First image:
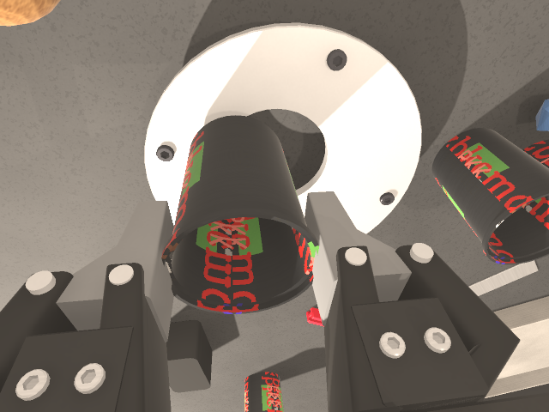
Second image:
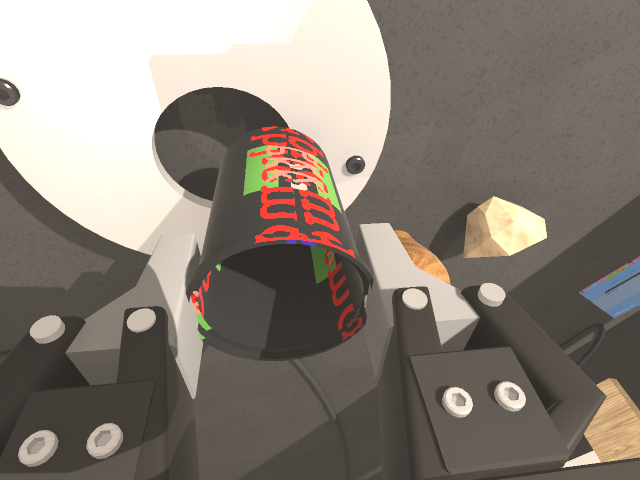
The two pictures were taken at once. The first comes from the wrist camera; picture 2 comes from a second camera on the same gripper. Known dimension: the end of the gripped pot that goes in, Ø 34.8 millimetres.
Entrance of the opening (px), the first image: [274, 160]
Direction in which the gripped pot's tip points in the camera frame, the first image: [-0.12, -0.67, 0.74]
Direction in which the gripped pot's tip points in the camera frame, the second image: [-0.12, -0.67, 0.74]
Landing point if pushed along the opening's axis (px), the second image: [274, 168]

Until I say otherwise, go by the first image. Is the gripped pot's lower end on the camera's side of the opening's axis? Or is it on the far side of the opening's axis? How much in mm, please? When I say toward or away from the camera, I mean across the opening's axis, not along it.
6.2 mm to the camera's side

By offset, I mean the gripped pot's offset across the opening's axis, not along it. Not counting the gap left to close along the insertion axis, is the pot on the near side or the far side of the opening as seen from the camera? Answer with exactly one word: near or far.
near
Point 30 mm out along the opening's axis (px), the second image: [222, 217]
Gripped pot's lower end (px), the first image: [236, 158]
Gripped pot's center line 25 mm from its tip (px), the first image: [239, 202]
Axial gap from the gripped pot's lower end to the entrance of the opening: 5.9 mm

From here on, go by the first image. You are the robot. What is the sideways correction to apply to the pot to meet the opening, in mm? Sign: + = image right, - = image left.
+14.4 mm

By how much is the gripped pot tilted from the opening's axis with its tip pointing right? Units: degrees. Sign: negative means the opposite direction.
-1

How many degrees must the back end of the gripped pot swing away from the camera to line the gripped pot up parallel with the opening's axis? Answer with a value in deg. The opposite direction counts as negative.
-2

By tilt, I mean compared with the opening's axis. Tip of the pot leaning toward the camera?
Yes
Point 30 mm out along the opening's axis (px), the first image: [282, 209]
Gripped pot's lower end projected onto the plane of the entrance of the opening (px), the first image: [236, 150]
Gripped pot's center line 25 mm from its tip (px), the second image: [278, 228]
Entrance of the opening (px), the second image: [226, 156]
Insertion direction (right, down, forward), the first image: [-0.09, -0.65, 0.76]
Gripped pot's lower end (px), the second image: [275, 178]

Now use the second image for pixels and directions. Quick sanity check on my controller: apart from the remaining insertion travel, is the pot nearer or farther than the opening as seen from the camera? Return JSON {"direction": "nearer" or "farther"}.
{"direction": "farther"}

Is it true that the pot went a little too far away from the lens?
Yes
